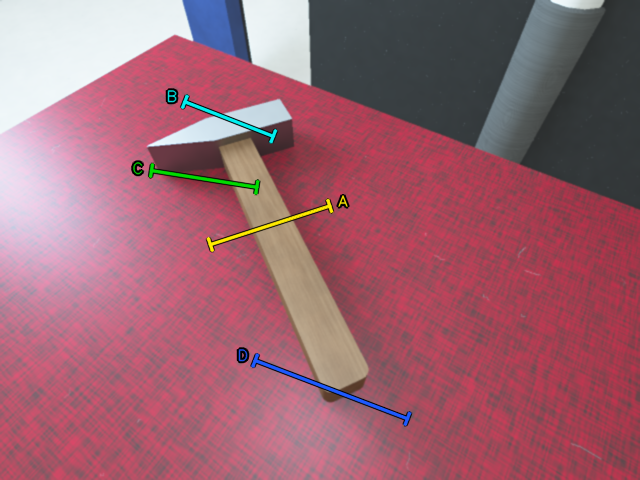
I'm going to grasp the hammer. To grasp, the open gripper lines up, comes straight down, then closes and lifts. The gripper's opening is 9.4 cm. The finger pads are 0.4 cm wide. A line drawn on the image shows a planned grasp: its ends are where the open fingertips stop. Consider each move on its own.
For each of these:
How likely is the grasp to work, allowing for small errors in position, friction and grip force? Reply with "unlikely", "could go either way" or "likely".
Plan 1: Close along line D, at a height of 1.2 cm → unlikely
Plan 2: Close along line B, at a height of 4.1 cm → unlikely
